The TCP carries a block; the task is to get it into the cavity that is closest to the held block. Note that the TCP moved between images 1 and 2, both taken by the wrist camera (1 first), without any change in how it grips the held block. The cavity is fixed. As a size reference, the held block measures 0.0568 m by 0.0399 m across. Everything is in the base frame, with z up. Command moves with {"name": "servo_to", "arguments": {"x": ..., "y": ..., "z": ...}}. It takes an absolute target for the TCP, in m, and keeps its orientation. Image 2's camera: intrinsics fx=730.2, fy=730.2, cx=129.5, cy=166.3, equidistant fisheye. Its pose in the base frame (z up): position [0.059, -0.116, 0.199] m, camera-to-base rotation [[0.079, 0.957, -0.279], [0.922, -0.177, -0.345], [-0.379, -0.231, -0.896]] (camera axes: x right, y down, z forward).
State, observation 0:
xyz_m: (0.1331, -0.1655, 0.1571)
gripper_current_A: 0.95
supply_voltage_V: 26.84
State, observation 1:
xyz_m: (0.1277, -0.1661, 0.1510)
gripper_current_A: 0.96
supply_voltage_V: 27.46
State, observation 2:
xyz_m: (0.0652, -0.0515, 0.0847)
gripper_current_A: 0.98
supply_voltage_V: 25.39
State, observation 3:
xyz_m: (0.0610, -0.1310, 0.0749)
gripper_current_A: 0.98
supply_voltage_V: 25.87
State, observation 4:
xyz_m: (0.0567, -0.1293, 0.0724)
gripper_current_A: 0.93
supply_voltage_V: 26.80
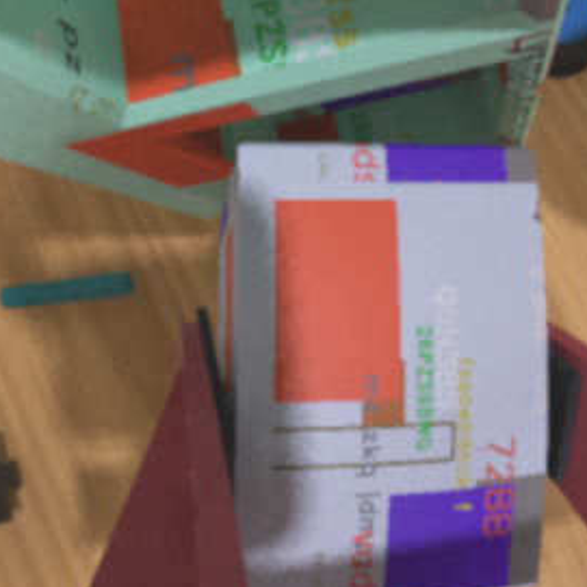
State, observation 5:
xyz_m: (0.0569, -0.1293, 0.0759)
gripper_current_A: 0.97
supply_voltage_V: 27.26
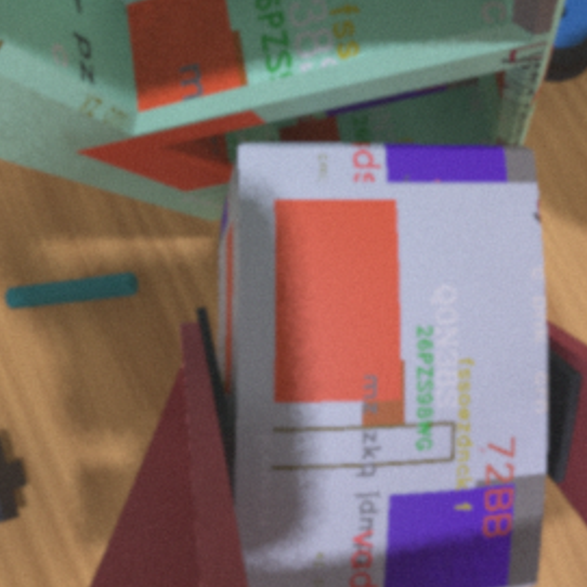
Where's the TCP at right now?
(0.0569, -0.1293, 0.0759)
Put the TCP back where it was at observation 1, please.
{"name": "servo_to", "arguments": {"x": 0.1277, "y": -0.1661, "z": 0.1510}}
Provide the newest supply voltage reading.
27.26 V
